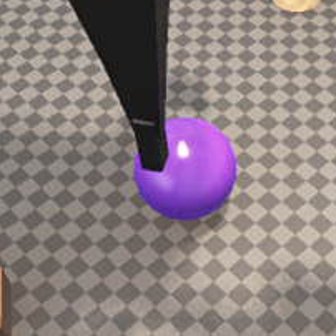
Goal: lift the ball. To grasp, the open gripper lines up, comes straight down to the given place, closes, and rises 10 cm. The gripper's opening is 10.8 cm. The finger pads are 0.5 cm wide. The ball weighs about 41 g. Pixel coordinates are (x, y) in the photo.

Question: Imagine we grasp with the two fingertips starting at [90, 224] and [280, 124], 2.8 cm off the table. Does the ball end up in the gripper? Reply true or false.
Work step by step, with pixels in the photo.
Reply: Way in: clear.
The fingers overlap it by 2.3 cm from their tips.
Width at the pads: 4.9 cm
Once gripped, the pads press on it about 15° from head-on.
Weight: about 41 g
Center of mass: [185, 168], 0.5 cm horizontally from the middle of where it's gripped
The pads can hold that.
Answer: true
